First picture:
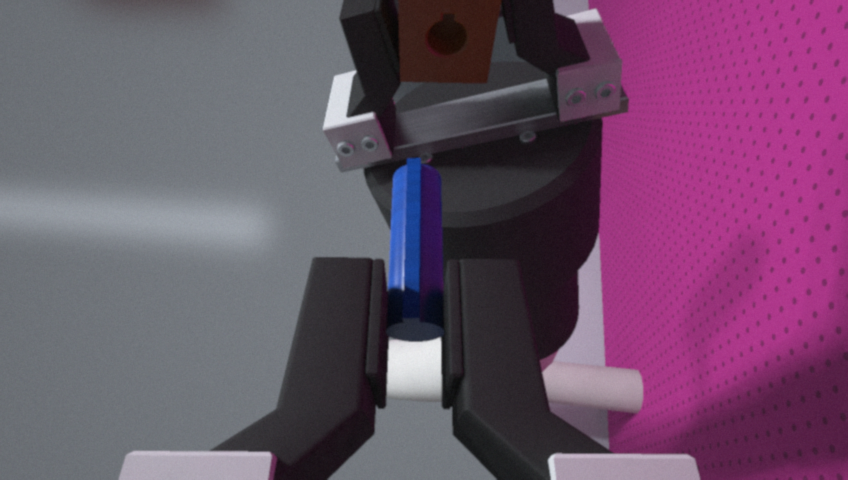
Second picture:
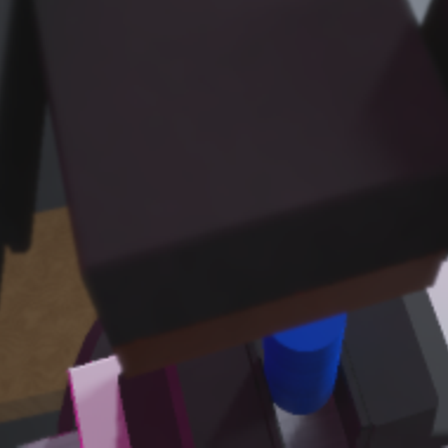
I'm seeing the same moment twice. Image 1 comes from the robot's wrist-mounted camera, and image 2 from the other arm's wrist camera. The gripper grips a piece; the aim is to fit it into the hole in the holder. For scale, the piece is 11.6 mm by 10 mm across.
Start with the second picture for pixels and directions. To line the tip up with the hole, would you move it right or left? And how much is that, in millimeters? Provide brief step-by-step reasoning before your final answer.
Tip at (304, 307), hole at (234, 165)
Gap along the axis ≈ 45.5 mm
Pushed straight in, it lands at (316, 145)
Its miss has a component of 81.8 px right
Scale that way ≈ 11.92 px/mm
Offset = 81.8 / 11.92 = 6.9 mm
Answer: 6.9 mm left
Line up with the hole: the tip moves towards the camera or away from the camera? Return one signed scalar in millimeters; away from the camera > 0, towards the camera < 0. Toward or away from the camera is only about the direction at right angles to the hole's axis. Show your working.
Tip at (304, 307), hole at (234, 165)
Gap along the axis ≈ 45.5 mm
Pushed straight in, it lands at (316, 145)
Its miss has a component of 21.3 px away from the camera
Scale that way ≈ 11.24 px/mm
Offset = 21.3 / 11.24 = 1.9 mm
Answer: -1.9
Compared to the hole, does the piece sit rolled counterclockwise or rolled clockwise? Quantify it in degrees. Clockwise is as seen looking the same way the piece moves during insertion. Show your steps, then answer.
Across its tip, its midline runs from (263, 314) to (345, 299)
Matched to the hole, that would run from (264, 319) to (344, 295)
So it's rolled about 7° counterclockwise
Answer: 7° counterclockwise
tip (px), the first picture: (417, 179)
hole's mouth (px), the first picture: (446, 39)
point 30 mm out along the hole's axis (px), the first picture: (449, 124)
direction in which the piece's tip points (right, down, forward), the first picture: [0.00, -0.86, 0.51]
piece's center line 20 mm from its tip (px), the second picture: (301, 352)
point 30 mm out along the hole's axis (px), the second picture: (243, 280)
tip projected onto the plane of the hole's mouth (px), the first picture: (419, 39)
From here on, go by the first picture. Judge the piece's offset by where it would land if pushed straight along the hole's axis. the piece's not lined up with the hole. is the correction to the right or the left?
to the right
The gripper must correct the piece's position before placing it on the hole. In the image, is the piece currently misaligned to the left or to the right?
To the left
